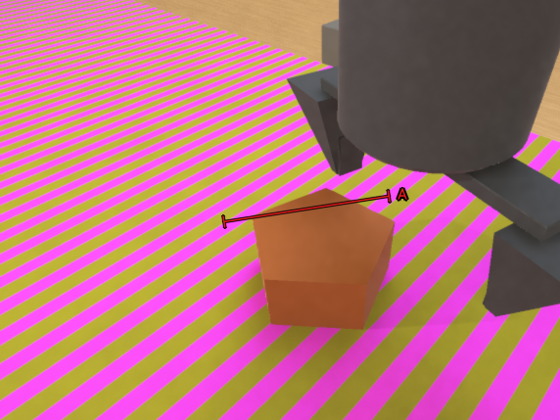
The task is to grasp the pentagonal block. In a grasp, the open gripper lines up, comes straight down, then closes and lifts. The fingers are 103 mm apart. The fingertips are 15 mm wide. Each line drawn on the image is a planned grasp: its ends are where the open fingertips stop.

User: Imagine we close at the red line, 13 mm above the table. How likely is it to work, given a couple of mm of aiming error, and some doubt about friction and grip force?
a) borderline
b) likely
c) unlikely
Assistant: c
